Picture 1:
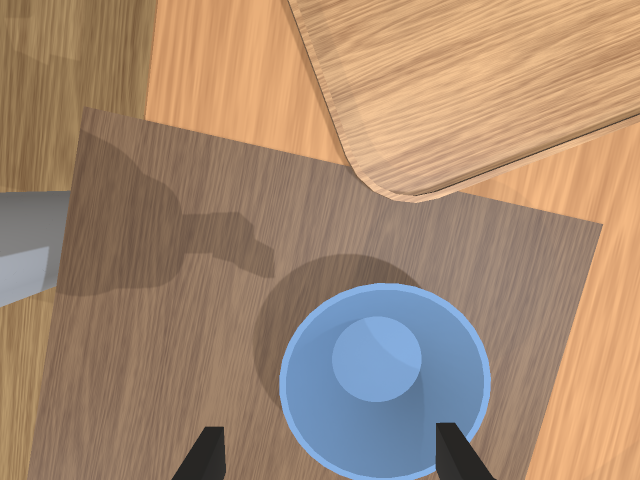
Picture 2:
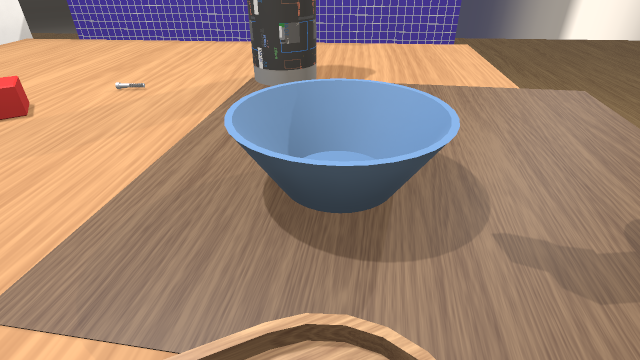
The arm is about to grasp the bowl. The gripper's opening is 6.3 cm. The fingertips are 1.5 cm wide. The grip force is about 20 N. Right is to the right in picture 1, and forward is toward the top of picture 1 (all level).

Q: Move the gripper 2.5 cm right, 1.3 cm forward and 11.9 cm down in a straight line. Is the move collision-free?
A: No
